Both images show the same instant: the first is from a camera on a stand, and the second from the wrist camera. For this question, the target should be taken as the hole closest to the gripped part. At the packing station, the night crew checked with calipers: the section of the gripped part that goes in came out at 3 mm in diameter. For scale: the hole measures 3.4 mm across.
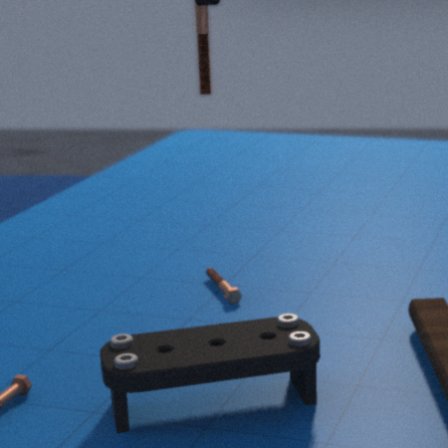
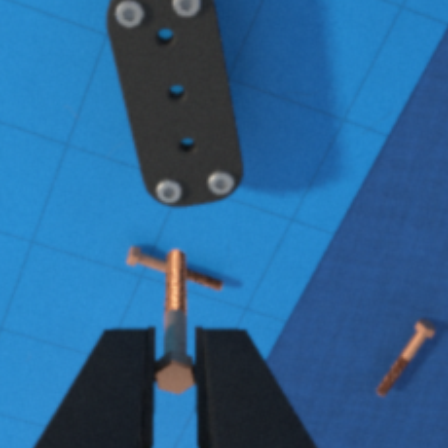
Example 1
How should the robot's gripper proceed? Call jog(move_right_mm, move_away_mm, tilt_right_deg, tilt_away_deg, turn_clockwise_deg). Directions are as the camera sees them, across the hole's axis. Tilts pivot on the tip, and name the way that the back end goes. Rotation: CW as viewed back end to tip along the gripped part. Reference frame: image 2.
jog(0.1, 0.0, 0, 0, 0)

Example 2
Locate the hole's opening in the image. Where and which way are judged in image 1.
[217, 342]

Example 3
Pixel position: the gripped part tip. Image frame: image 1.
[205, 94]

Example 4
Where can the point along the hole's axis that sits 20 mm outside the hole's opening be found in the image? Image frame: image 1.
[213, 264]

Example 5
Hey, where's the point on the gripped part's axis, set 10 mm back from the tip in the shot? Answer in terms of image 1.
[203, 50]

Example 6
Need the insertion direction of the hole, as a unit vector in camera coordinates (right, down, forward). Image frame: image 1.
[0.02, 0.96, 0.27]

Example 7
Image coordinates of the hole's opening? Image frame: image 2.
[177, 94]

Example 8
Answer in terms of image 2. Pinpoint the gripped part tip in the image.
[176, 257]

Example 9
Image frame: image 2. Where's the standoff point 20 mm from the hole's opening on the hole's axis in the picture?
[177, 135]

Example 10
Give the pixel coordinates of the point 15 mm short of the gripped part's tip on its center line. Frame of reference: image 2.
[175, 323]

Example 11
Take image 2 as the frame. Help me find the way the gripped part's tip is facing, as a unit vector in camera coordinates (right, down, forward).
[0.01, -0.44, 0.90]

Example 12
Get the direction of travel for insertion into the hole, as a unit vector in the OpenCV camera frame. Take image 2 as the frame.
[0.00, -0.44, 0.90]

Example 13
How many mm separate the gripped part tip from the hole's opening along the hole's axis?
61.1 mm

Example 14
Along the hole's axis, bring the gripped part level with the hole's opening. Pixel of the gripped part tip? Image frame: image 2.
[176, 94]

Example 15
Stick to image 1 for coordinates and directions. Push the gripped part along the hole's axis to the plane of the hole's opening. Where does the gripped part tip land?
[217, 342]
